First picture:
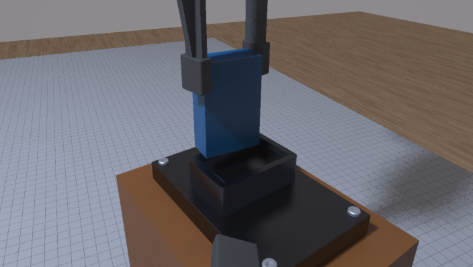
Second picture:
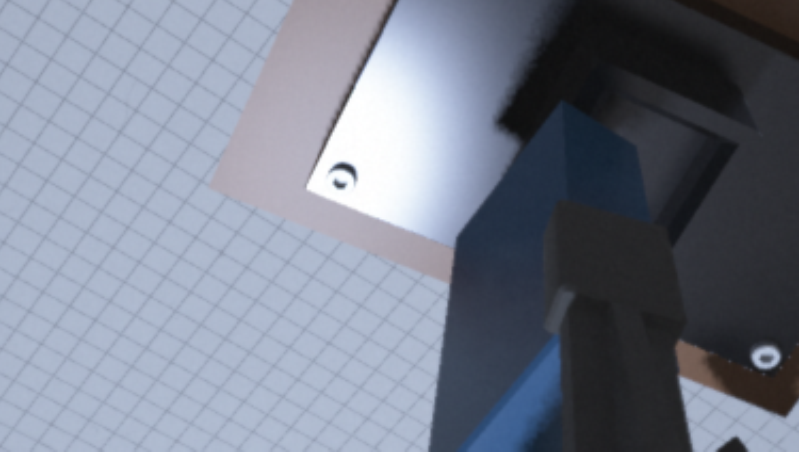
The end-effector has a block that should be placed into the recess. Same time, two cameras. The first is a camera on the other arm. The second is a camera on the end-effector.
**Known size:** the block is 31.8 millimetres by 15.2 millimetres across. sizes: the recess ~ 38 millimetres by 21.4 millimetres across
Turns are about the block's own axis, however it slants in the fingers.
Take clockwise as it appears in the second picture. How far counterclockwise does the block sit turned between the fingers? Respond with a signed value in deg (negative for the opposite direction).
-16
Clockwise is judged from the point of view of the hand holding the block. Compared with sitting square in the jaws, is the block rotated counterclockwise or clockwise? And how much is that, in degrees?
Clockwise, 16 deg
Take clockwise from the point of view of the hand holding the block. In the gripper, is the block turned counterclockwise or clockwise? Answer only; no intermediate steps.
Clockwise
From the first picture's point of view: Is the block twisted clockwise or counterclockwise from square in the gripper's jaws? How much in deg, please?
Clockwise, 16 deg
